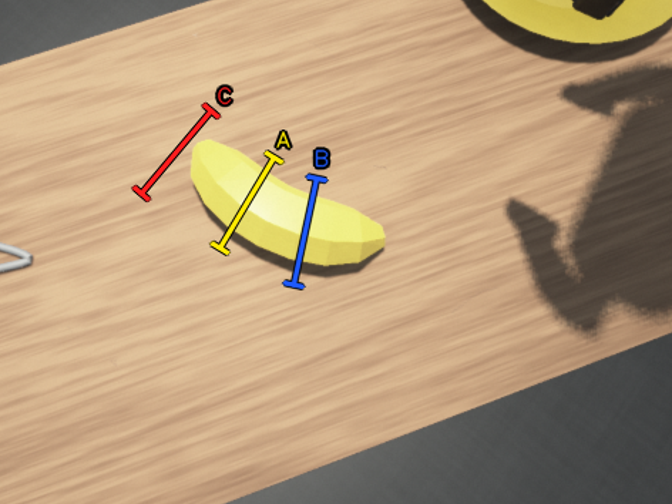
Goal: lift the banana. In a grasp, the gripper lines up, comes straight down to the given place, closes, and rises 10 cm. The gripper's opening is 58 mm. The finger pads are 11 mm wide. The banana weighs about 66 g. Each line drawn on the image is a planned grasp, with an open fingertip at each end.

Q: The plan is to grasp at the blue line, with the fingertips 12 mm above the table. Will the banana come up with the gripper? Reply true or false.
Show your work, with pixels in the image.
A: Open fingertips: (293, 284) and (316, 178)
Way in: clear.
The fingers overlap it by 19 mm from their tips.
Width at the pads: 35 mm
Once gripped, the pads press on it about 5° from head-on.
Weight: about 66 g
Center of mass: (277, 209), 16 mm horizontally from the middle of where it's gripped
The pads can hold that.
Answer: true
